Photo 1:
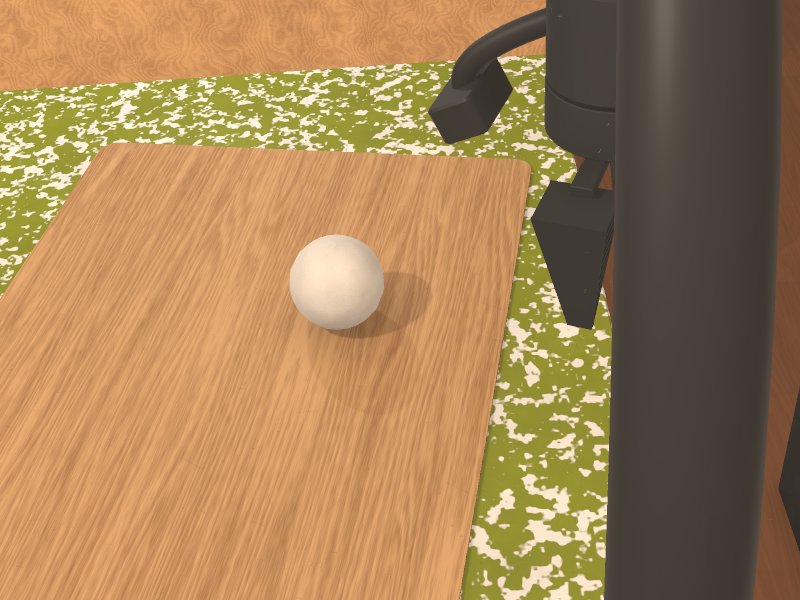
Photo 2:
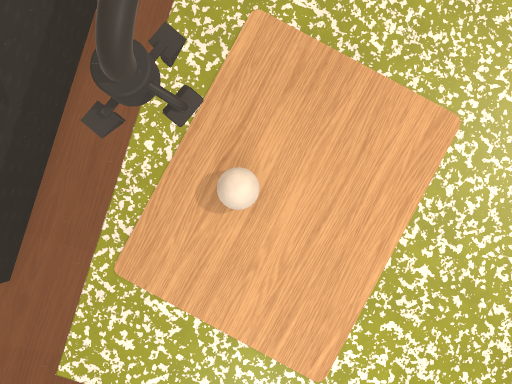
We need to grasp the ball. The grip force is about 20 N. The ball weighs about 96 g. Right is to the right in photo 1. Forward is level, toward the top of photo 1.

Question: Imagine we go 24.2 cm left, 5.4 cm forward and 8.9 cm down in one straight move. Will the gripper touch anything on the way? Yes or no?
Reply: Yes
